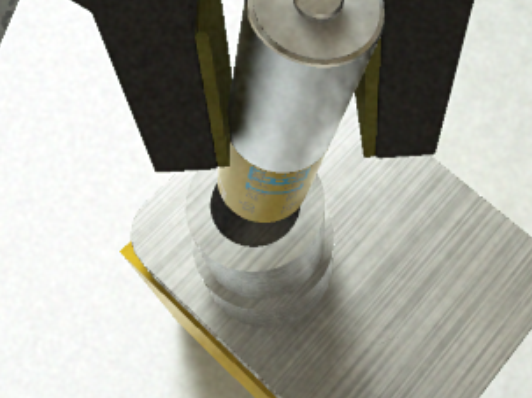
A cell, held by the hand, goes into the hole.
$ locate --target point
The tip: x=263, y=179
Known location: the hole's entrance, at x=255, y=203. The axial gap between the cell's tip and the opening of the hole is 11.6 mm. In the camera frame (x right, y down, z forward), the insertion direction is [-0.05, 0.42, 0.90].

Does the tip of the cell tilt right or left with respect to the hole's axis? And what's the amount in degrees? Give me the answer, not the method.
Left, 9.5 degrees

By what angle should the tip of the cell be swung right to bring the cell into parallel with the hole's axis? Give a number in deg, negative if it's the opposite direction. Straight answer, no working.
9.5

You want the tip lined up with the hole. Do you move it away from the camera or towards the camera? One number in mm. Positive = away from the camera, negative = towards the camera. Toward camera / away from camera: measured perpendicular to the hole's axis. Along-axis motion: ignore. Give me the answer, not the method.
0.5
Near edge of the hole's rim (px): x=264, y=245
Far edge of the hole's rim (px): x=247, y=162
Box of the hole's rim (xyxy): [210, 161, 300, 246]
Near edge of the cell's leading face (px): x=271, y=222
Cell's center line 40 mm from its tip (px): x=302, y=52
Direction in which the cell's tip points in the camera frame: [-0.21, 0.43, 0.88]
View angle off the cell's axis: 21.5 degrees
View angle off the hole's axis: 19.2 degrees
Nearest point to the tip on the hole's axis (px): x=250, y=179
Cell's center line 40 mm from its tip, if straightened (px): x=240, y=52
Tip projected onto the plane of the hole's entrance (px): x=267, y=203
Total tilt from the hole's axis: 9.7 degrees
